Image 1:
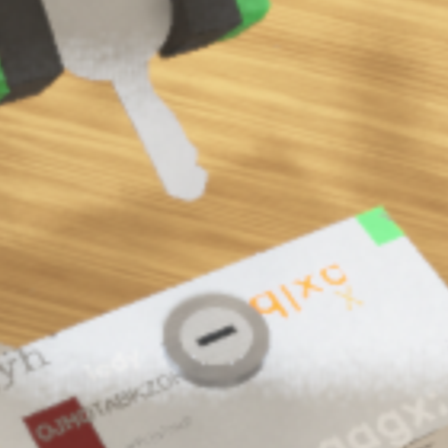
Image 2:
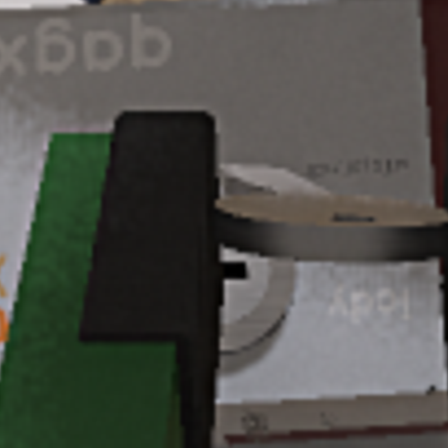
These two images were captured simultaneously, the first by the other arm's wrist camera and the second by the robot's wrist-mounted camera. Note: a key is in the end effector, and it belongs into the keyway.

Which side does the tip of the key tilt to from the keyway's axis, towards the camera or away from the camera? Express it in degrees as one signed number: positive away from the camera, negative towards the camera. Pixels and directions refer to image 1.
-14

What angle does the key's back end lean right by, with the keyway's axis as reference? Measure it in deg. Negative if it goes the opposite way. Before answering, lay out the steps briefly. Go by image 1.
Tip at (194, 195)
30 mm back along its center line: (120, 43)
If it were straight, that would be at (197, 59)
The difference has a component of 79.3 px left
At about 6.54 px/mm, that's 79.3 / 6.54 = 12.1 mm
Its back end leans asin(12.1 / 30) = 24° that way, so its tip points right
Answer: -24

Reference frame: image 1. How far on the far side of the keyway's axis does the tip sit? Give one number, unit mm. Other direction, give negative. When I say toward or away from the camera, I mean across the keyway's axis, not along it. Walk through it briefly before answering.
Image 1: tip at (194, 195), keyway at (216, 335)
Image 2: tip at (241, 174), keyway at (215, 271)
Let g be the gap along the axis, d the offset away from image 1's camera, and s the offset to the right in image 1
s ≈ -4.6 mm
In image 1 it looks 23.3 mm out along the axis: 0.61 g + 0.79 d + 0.01 s = 23.3
In image 2 it looks 8.9 mm out along the axis: 0.23 g - 0.72 d + 0.65 s = 8.9
Solving: g = 42.2 mm, d = -3.0 mm
Answer: -3.0
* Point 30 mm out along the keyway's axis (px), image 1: (220, 231)
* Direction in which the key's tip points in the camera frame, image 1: [0.35, 0.76, 0.55]
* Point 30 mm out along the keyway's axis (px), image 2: (198, 210)
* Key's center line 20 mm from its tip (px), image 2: (287, 200)
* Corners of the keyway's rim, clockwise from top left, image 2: (183, 264), (246, 260), (247, 278), (184, 282)
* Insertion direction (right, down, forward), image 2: [0.02, 0.22, 0.98]
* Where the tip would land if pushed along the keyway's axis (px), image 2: (258, 266)
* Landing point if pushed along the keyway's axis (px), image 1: (191, 347)
